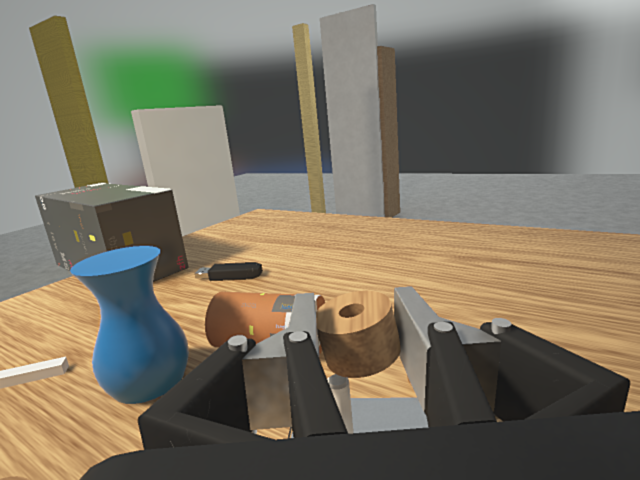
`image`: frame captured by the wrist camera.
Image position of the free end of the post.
(337, 379)

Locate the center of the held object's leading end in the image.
(363, 352)

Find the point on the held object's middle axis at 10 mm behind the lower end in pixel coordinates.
(356, 327)

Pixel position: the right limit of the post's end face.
(346, 378)

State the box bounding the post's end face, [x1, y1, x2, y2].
[328, 373, 346, 385]

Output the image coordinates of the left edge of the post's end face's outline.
(328, 380)

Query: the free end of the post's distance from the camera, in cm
14.2 cm

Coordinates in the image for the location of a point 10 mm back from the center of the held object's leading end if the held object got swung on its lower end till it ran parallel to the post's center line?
(361, 326)

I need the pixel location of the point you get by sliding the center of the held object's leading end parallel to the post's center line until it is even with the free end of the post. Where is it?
(364, 376)

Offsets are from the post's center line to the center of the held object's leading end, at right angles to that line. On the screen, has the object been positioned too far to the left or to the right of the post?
It has been positioned too far to the right.

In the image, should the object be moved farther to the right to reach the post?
No

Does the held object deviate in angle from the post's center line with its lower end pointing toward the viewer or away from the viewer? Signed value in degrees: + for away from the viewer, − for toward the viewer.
0.5

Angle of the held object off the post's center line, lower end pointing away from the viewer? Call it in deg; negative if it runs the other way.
0.5

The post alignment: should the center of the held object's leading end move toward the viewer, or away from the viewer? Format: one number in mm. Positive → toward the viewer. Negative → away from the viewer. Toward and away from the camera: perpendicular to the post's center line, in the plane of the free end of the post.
0.5

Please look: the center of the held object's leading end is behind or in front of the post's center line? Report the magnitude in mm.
0.5 mm behind

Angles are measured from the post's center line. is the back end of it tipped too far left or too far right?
left

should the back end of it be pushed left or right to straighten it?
right
